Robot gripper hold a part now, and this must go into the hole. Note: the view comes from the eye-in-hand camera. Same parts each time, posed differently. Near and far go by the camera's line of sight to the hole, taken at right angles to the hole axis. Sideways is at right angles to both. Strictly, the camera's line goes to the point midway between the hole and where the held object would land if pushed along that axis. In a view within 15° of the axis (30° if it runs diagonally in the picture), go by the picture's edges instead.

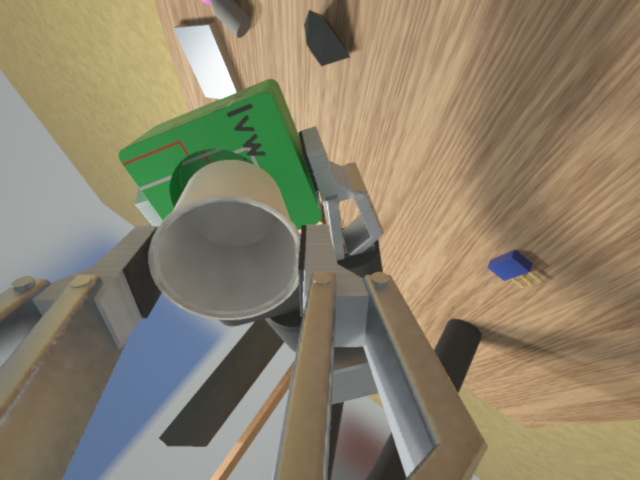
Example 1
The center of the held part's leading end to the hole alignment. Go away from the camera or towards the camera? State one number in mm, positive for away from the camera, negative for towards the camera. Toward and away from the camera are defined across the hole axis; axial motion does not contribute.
5.2
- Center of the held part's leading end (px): (234, 206)
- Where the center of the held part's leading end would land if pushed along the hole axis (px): (238, 194)
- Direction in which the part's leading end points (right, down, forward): [-0.19, -0.53, 0.83]

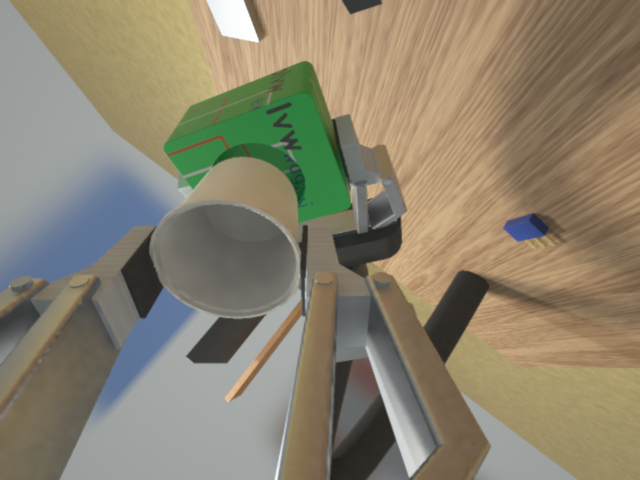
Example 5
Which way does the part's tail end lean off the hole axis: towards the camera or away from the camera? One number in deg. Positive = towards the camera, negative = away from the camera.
8.6
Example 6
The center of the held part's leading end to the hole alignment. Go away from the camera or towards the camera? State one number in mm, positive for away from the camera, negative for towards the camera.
6.5
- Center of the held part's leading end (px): (249, 203)
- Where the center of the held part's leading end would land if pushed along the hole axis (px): (255, 174)
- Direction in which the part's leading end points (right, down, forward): [-0.01, -0.57, 0.82]

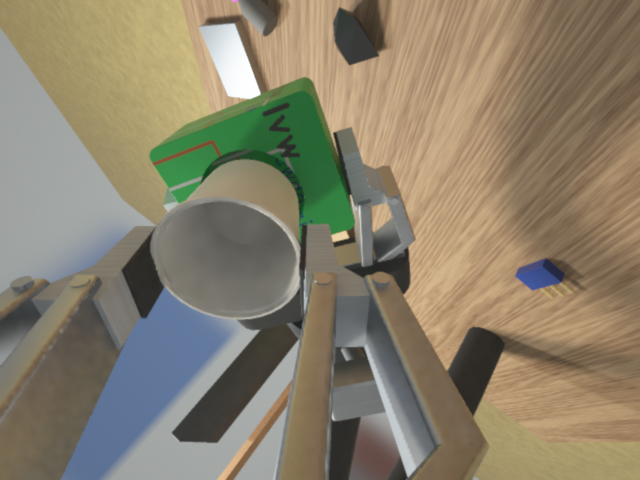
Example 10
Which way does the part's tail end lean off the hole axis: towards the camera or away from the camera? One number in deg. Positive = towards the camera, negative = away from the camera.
0.0
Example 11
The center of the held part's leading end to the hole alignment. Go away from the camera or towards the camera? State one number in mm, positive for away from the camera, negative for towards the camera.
0.0
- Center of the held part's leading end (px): (250, 206)
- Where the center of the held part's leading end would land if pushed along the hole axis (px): (252, 200)
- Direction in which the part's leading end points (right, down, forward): [-0.01, -0.54, 0.84]

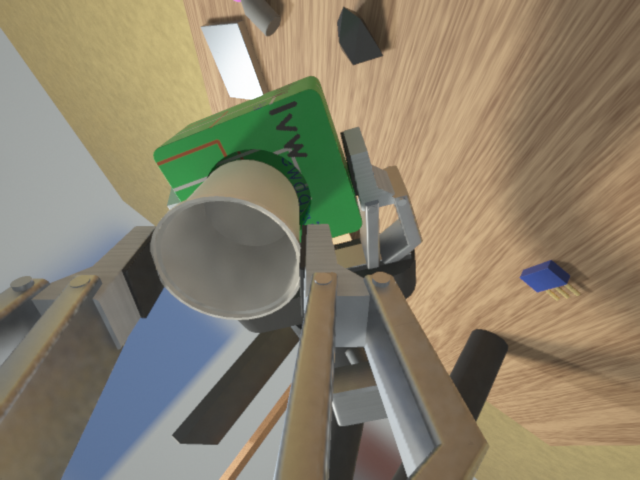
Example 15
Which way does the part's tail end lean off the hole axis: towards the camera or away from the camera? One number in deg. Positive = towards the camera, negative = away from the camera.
0.3
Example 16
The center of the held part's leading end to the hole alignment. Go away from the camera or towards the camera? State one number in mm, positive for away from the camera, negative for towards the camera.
-2.5
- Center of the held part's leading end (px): (250, 206)
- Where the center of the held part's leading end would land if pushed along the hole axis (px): (251, 204)
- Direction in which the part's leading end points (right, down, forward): [-0.01, -0.53, 0.85]

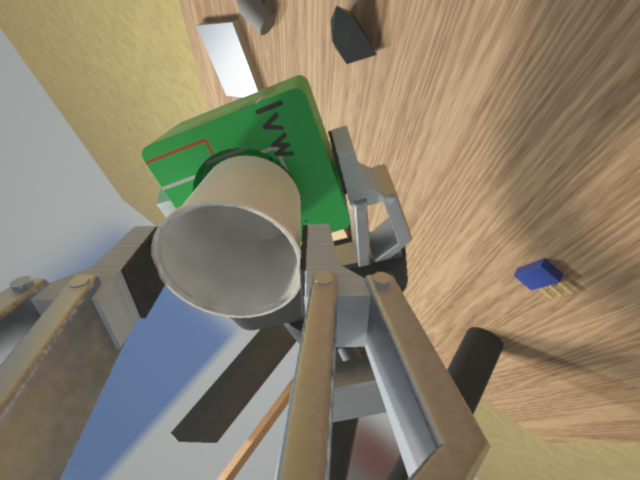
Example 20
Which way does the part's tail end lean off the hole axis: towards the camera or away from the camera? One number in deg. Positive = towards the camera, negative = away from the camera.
-3.7
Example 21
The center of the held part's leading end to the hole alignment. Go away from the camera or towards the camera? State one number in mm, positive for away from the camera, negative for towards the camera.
2.3
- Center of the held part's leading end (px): (252, 201)
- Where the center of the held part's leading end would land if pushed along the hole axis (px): (253, 197)
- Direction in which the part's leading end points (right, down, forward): [0.01, -0.59, 0.81]

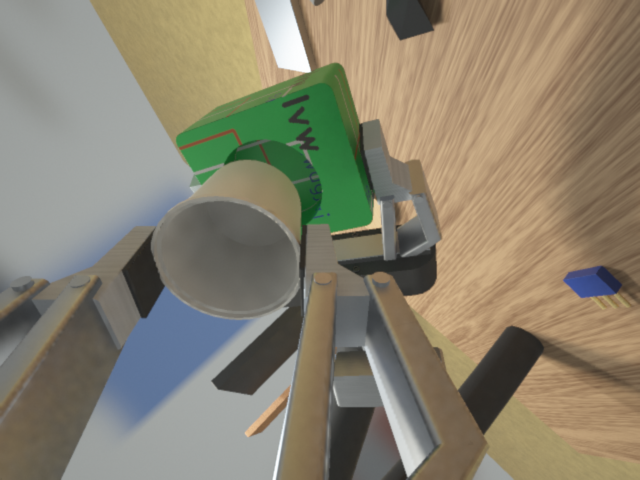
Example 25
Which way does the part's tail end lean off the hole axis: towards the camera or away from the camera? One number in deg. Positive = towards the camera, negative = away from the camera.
8.8
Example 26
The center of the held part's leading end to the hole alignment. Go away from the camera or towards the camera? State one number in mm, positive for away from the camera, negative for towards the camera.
-5.7
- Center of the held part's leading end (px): (252, 206)
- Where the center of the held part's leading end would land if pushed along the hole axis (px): (260, 194)
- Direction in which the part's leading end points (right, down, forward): [0.02, -0.53, 0.85]

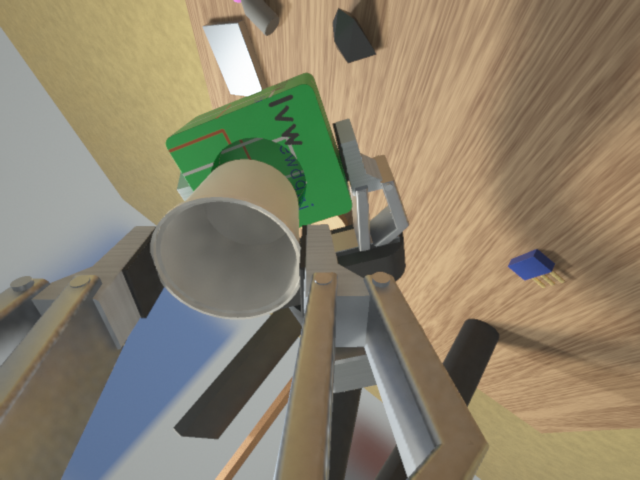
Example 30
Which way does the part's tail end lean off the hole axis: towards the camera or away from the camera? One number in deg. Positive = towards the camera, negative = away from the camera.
0.0
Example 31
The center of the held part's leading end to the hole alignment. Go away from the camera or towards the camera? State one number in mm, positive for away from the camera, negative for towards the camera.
-0.4
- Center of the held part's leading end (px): (250, 206)
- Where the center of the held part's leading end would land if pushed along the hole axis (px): (257, 185)
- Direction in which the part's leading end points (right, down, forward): [-0.01, -0.54, 0.84]

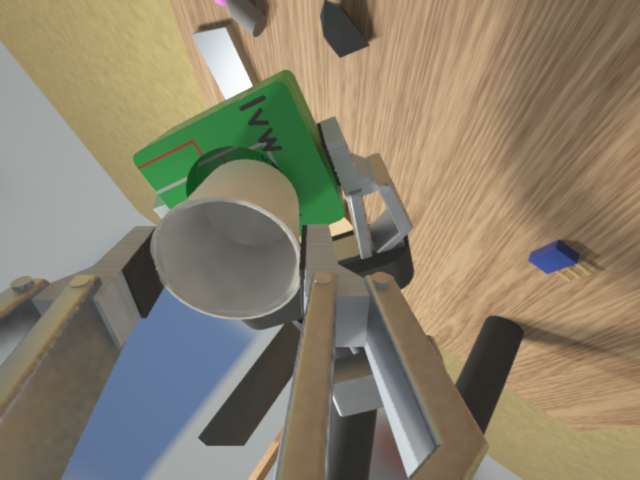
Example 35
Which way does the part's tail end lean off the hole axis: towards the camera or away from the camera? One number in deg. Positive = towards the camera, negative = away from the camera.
0.0
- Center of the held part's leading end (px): (250, 206)
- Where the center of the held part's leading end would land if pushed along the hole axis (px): (252, 201)
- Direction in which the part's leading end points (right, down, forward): [-0.01, -0.54, 0.84]
